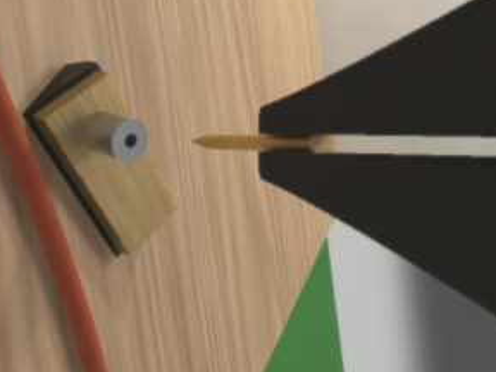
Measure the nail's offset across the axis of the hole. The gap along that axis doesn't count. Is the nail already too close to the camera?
Yes
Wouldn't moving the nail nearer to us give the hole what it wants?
No
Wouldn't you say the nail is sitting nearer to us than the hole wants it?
Yes
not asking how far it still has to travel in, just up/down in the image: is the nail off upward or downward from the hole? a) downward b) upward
b
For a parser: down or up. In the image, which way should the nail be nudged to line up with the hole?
down
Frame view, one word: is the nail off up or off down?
up
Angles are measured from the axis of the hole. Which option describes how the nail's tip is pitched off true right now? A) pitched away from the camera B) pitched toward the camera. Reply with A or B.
A
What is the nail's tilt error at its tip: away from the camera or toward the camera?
The tip is off by 4.6° away from the camera.
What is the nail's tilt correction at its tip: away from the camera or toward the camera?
The tip needs 4.6° toward the camera.
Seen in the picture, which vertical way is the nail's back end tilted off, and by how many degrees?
Up, 9.6°
